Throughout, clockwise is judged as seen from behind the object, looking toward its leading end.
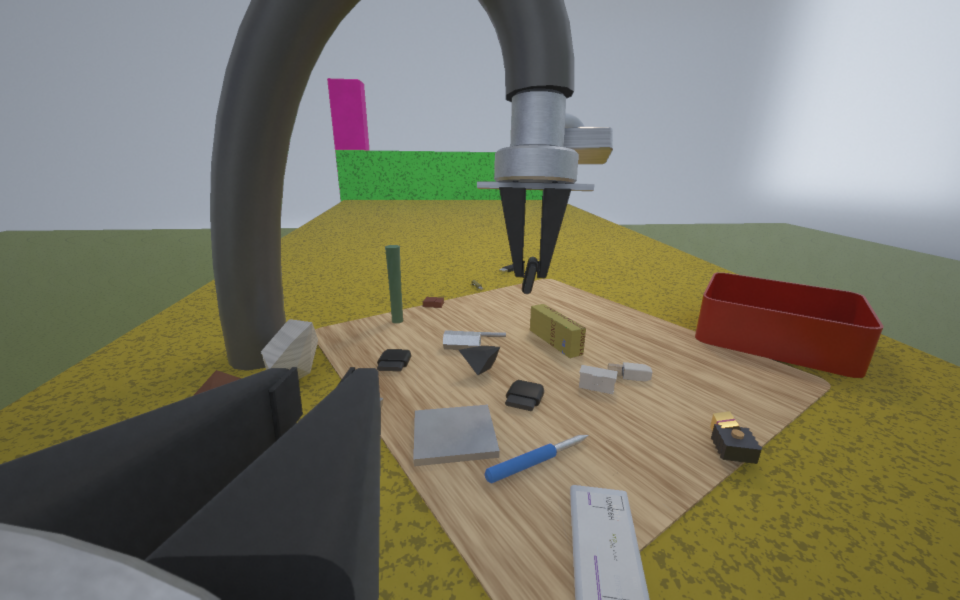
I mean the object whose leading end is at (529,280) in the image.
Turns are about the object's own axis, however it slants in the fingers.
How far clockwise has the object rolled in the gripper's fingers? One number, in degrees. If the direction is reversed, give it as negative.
-11
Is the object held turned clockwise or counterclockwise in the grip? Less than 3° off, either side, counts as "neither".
Counterclockwise
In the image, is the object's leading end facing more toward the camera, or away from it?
Toward
